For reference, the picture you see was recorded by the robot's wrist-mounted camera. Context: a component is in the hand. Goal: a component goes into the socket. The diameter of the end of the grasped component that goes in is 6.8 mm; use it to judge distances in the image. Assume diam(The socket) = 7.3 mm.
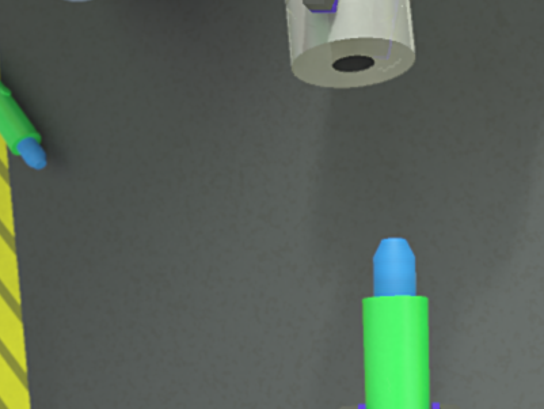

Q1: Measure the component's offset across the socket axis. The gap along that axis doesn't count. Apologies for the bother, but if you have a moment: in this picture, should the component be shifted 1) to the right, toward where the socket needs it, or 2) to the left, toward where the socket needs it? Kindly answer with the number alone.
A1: 2
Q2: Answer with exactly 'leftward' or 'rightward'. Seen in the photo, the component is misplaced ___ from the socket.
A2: rightward
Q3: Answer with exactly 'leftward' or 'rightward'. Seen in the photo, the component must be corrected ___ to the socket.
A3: leftward
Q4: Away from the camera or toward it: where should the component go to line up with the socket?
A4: Away from it
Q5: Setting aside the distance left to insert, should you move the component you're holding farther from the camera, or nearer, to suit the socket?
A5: Farther
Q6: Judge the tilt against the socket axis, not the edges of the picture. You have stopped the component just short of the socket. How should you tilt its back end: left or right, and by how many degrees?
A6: Right, 4.4°
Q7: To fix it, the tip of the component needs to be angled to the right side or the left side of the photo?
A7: It needs to be angled to the left side.
